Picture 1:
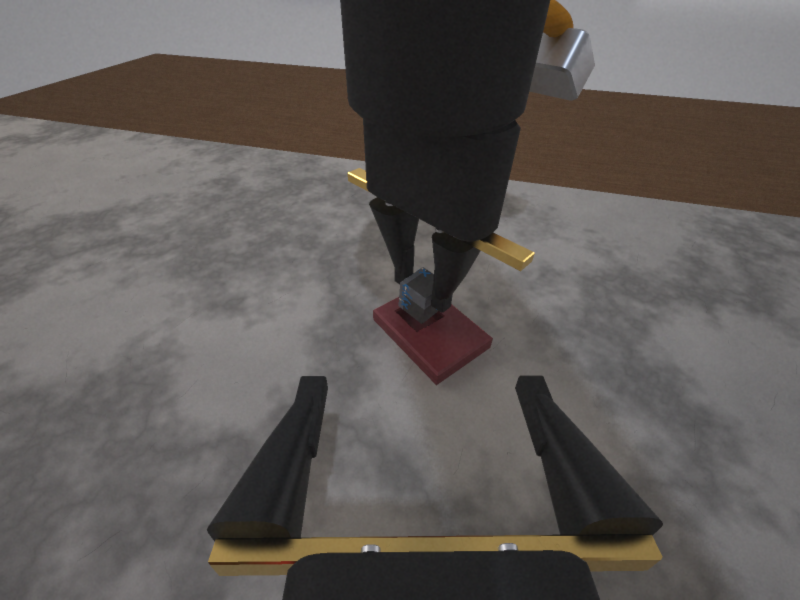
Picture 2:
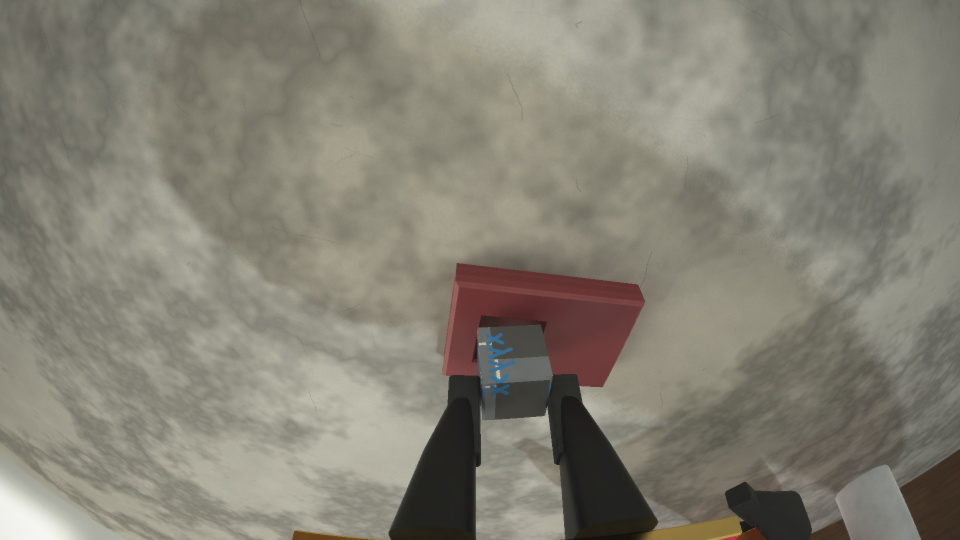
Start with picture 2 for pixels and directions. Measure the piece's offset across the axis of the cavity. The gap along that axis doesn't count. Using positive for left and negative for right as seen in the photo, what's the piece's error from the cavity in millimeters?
+1 mm
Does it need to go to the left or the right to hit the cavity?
right
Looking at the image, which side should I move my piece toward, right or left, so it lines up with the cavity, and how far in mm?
Right, 1 mm
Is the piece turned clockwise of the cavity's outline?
No.
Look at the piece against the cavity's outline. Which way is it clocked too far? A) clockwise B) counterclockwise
B
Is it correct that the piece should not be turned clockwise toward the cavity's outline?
No
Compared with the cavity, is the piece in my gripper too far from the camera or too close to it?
It's too close to the camera.
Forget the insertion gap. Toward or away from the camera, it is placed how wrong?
Too much toward the camera
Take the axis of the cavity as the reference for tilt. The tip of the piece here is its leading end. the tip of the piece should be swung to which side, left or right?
right
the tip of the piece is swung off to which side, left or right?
left
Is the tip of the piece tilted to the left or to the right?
The tip is tilted to the left.
